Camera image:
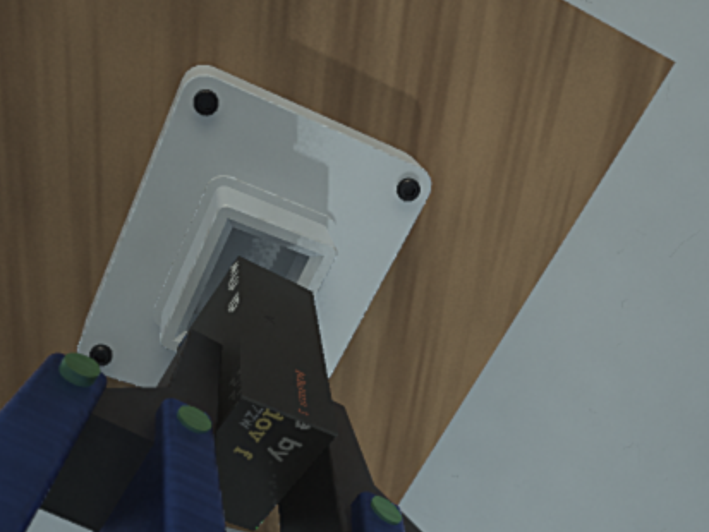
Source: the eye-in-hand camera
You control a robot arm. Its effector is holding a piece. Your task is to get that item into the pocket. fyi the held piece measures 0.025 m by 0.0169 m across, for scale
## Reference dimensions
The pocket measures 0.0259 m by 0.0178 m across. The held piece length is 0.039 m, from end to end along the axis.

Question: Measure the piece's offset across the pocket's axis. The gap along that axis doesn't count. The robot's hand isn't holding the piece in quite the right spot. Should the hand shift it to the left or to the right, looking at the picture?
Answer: It should shift it to the right.
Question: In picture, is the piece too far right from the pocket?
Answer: No
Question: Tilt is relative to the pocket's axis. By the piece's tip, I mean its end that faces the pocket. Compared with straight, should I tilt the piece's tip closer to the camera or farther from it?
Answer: Farther from the camera.
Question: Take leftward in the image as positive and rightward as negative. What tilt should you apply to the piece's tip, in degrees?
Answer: 4°
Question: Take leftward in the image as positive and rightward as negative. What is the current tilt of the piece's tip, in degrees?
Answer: -4°
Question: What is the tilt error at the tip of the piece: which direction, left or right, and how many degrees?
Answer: Right, 4°
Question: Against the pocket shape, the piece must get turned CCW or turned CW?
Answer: CCW
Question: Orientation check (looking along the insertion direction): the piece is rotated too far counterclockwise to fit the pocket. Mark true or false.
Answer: False
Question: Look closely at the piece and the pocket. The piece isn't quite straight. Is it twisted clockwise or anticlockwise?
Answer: clockwise
